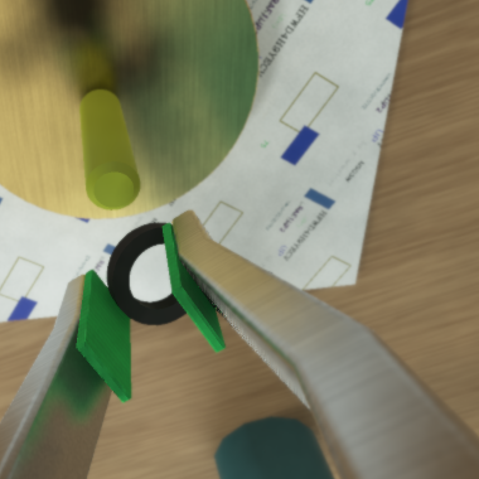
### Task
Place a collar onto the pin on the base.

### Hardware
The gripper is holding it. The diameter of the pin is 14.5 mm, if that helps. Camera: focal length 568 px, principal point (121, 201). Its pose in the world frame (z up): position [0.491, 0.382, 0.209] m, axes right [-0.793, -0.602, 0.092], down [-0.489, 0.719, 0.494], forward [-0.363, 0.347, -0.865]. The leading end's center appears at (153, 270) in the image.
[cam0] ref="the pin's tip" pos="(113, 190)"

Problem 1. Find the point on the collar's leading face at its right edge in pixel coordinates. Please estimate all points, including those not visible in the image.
(198, 255)
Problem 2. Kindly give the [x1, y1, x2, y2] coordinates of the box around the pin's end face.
[93, 172, 133, 207]
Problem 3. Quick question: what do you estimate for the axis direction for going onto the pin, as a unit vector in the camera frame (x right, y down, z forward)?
[-0.09, -0.49, 0.86]
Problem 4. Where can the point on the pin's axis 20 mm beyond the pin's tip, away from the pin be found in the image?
(120, 231)
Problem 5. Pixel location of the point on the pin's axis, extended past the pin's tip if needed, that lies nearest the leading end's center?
(119, 225)
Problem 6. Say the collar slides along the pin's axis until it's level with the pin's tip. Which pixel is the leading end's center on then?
(144, 232)
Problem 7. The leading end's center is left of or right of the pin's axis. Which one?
Right
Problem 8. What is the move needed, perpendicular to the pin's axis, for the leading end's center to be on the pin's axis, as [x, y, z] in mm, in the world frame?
[14.9, -5.8, 0.0]
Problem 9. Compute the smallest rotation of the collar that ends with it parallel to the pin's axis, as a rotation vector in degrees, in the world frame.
[-22, 1, 0]
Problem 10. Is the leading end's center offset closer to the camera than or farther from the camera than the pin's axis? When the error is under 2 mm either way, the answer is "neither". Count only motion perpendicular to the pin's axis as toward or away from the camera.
Farther
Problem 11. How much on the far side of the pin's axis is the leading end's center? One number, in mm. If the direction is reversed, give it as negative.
14.9
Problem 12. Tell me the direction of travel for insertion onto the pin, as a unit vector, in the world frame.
[0.00, 0.00, -1.00]
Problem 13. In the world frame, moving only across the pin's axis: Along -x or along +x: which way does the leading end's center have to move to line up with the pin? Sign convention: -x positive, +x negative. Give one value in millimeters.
-14.9
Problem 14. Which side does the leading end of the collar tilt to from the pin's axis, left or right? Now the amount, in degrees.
Left, 16°
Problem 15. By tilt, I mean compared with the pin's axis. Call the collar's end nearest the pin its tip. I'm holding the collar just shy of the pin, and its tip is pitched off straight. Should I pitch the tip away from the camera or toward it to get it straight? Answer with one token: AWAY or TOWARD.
TOWARD
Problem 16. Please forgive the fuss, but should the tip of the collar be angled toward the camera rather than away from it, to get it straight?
Yes
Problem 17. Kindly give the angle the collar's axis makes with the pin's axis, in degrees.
22°
